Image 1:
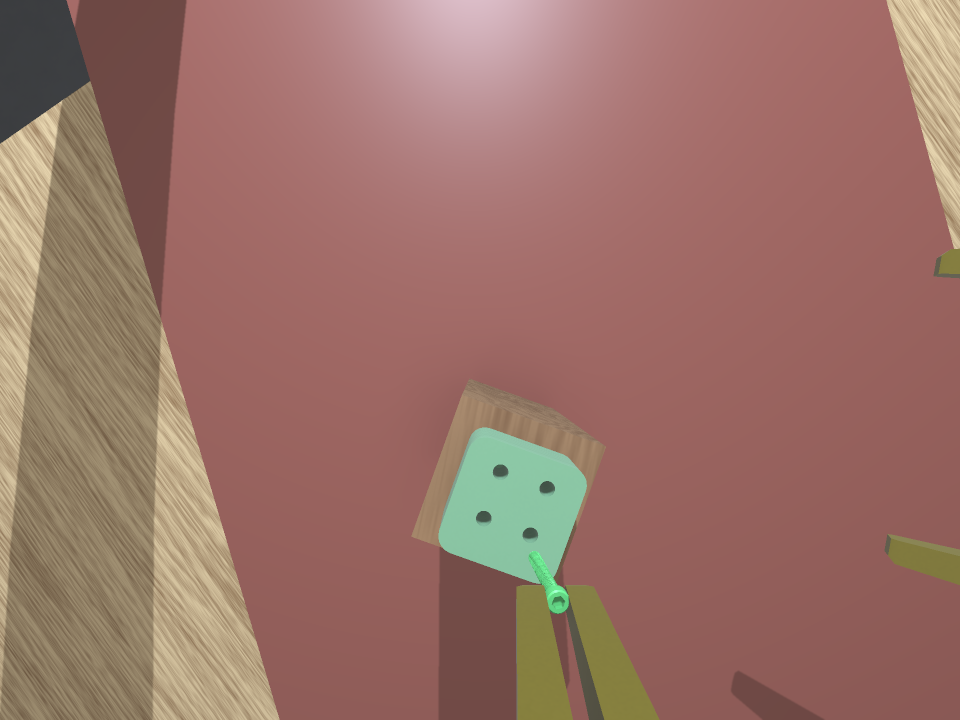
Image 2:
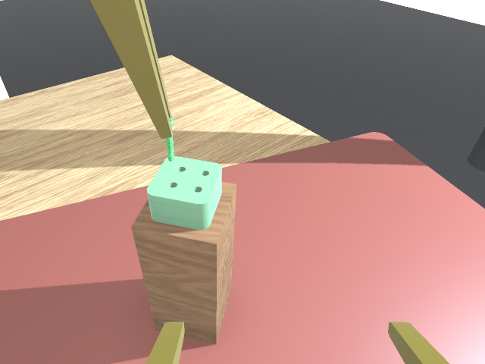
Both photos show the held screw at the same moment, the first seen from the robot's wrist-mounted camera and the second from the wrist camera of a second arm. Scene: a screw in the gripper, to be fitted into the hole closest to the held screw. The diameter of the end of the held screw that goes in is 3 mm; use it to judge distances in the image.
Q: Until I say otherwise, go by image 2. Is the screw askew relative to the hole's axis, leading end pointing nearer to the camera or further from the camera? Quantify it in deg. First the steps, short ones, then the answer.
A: If it were straight, the screw would be seen about 53° from end-on
It's seen about 47° from end-on
Its back end leans 53 - 47 = 6° nearer to the camera, so its leading end points further from the camera
So: 6° further
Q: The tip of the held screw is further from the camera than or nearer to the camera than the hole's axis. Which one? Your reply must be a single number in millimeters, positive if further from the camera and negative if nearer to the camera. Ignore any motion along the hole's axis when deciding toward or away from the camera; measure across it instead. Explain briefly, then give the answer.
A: Image 2: leading end at [171, 159], hole at [173, 184]
Image 1: leading end at [534, 557], hole at [530, 535]
Let g be the gap along the axis, d the offset away from image 2's camera, and s the offset to the right in image 2
s ≈ 0.5 mm
In image 2 it looks 12.3 mm out along the axis: 0.75 g + 0.66 d = 12.3
In image 1 it looks -0.5 mm across the axis (right is positive): -0.98 d + 0.19 s = -0.5
Solving: g = 15.9 mm, d = 0.6 mm
So: 0.6
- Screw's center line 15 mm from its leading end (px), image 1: [548, 584]
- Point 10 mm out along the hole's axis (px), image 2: [171, 169]
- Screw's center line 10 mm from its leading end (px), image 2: [170, 143]
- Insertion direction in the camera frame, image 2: [-0.04, 0.77, 0.64]
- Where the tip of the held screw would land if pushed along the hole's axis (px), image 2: [174, 184]
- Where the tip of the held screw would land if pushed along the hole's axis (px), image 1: [527, 533]
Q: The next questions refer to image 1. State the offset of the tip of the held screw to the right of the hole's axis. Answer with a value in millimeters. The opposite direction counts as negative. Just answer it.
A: -0.5
